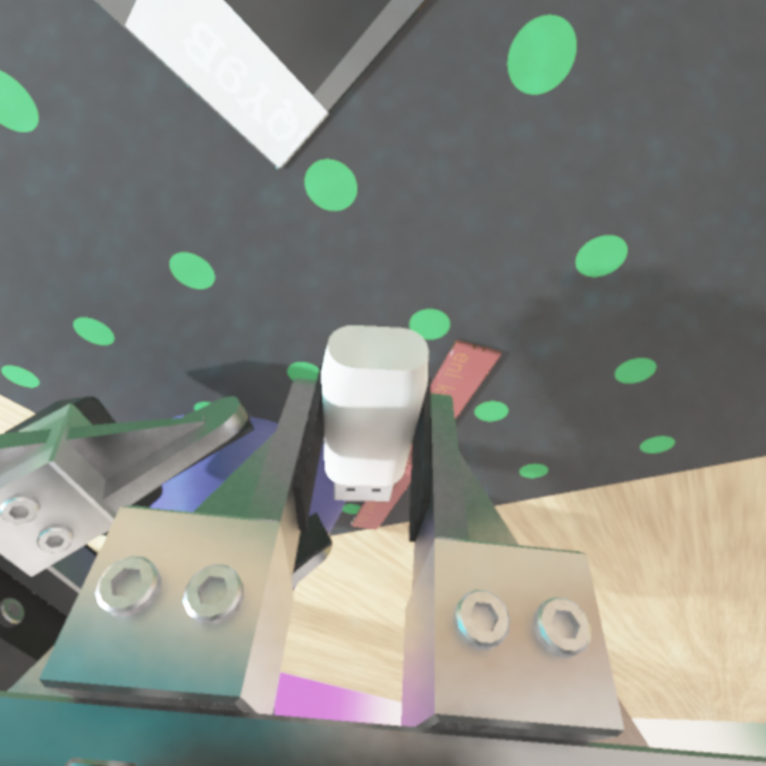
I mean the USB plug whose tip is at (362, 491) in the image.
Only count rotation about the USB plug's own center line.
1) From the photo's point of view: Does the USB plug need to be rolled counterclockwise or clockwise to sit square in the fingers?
Clockwise

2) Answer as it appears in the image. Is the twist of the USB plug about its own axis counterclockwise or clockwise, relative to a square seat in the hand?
Counterclockwise
